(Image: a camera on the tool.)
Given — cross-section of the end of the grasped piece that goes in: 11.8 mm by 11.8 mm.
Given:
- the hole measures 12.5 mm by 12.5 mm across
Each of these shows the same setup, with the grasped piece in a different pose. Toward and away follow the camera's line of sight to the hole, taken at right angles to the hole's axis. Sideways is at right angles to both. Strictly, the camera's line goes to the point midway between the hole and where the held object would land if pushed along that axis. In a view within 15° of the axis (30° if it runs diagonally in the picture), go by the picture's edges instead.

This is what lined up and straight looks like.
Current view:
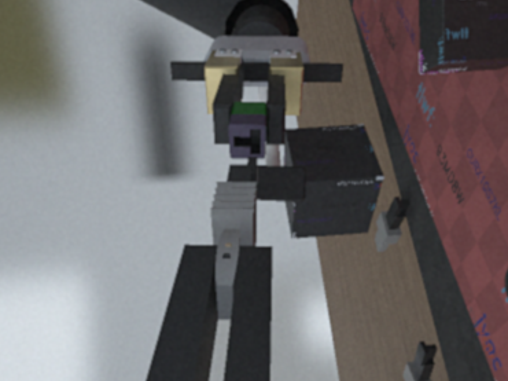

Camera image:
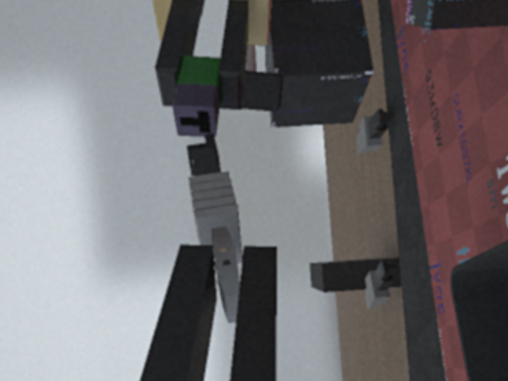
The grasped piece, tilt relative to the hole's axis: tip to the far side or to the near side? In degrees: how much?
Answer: far side, 16°
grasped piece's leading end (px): (201, 147)

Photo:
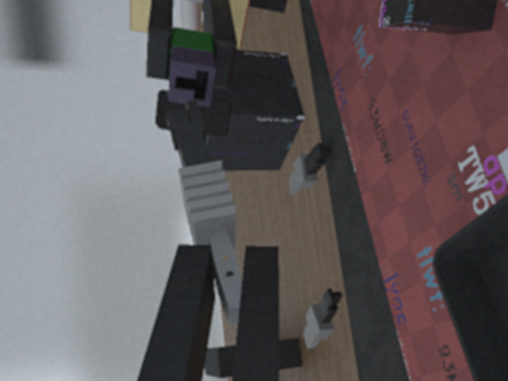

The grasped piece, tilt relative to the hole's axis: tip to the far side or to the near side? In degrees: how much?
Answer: near side, 12°

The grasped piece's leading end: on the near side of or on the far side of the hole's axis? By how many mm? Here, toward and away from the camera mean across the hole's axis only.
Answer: far side, 1.6 mm
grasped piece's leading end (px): (181, 113)

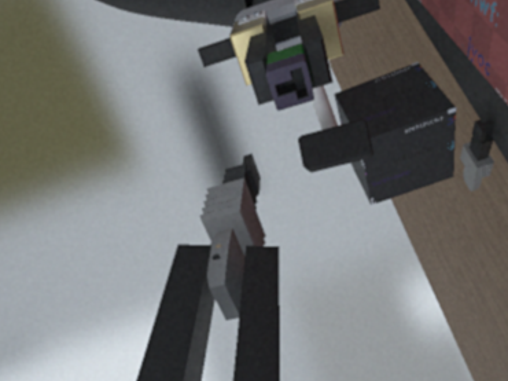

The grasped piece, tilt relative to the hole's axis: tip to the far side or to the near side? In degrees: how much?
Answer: 0°

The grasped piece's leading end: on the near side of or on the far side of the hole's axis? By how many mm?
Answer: far side, 29.2 mm
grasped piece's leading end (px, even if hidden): (243, 168)

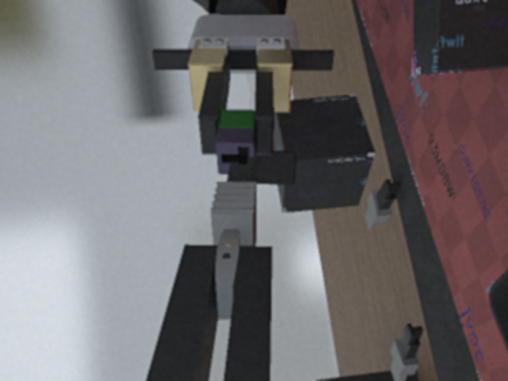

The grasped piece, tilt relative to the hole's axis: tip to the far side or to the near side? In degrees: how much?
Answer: far side, 7°

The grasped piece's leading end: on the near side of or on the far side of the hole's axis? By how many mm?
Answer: near side, 7.3 mm
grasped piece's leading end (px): (243, 168)

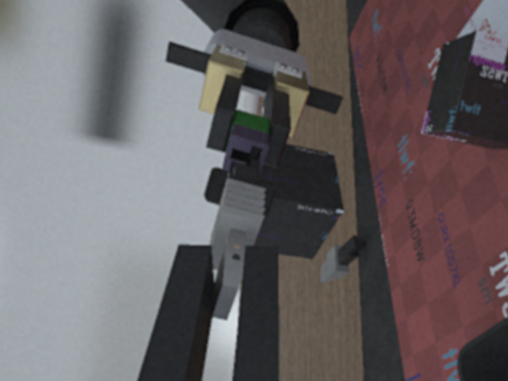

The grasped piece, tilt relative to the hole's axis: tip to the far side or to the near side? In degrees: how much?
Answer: 0°

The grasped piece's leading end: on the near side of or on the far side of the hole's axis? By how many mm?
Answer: far side, 0.2 mm
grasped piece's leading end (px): (243, 168)

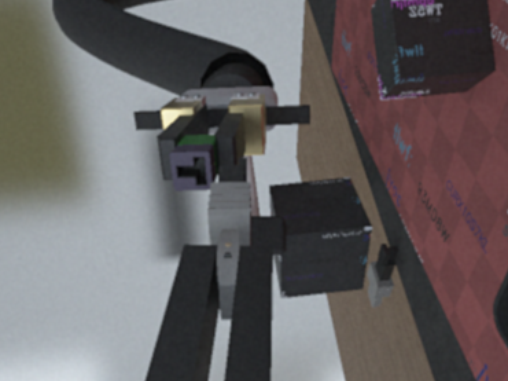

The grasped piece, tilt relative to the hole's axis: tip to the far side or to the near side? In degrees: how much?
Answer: near side, 7°

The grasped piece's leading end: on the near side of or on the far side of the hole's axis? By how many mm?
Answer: near side, 10.2 mm
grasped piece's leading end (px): (233, 169)
